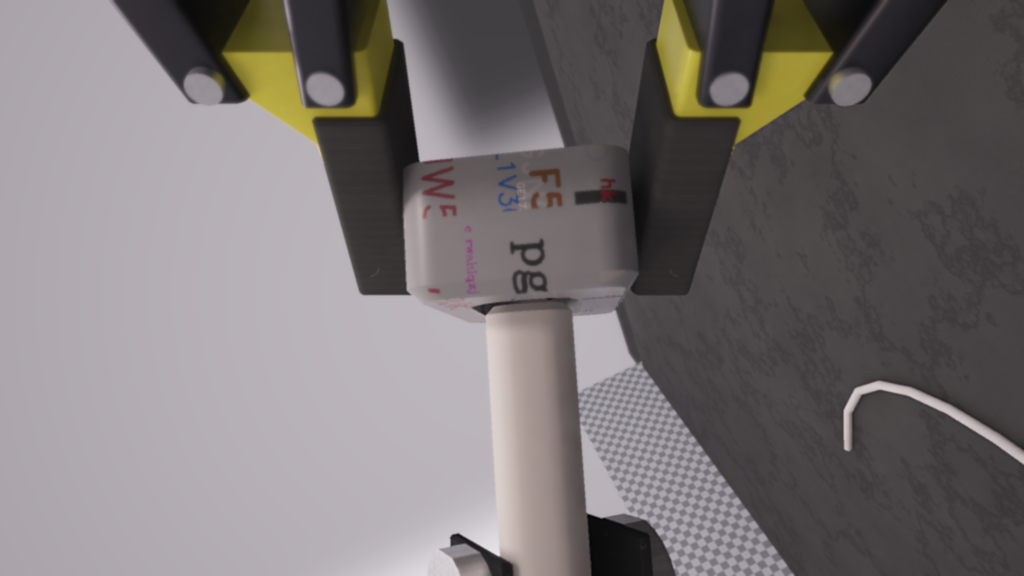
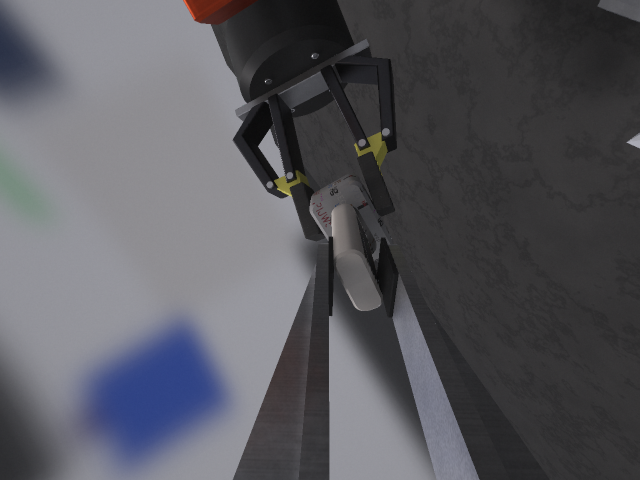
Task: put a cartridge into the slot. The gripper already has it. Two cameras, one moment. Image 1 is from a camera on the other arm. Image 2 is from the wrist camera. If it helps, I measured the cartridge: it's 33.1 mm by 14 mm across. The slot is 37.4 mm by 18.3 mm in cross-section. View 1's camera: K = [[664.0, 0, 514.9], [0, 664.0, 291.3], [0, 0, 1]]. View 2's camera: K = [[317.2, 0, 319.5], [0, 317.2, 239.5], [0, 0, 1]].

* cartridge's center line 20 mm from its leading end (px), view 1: (535, 424)
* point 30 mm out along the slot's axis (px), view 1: (542, 476)
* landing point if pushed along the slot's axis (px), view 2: (350, 227)

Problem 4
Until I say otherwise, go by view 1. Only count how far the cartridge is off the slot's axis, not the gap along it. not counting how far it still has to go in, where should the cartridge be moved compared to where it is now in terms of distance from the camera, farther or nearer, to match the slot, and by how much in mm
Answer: farther, 4.2 mm

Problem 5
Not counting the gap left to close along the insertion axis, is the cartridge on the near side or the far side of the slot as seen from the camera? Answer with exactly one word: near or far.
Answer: near
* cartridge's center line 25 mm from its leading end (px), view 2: (353, 247)
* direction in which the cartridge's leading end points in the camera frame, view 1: [-0.06, -0.99, 0.10]
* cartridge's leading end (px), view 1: (527, 310)
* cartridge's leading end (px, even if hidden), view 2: (350, 228)

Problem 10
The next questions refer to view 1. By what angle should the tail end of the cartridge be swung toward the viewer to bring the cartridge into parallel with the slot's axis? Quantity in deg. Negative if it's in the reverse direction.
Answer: +1

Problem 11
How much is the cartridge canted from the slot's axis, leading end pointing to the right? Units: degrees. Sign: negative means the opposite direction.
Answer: 0

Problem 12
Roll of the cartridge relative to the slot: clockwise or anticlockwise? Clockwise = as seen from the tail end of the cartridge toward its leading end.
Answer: clockwise

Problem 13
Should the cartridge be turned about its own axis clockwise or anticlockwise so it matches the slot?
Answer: anticlockwise
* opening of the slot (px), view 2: (353, 233)
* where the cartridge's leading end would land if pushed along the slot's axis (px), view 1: (527, 308)
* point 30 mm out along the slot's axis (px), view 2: (358, 256)

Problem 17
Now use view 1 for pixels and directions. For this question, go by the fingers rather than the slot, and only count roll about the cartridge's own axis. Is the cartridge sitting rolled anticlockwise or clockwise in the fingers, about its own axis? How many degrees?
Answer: 26° anticlockwise
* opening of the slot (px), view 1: (530, 310)
